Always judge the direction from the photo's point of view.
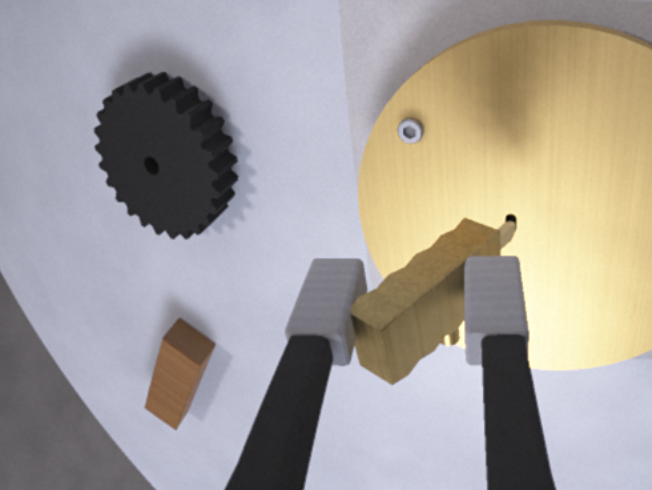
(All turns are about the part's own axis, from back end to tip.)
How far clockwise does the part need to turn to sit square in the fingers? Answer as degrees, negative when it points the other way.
+1.2
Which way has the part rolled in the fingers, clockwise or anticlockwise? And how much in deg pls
anticlockwise, 1.2°
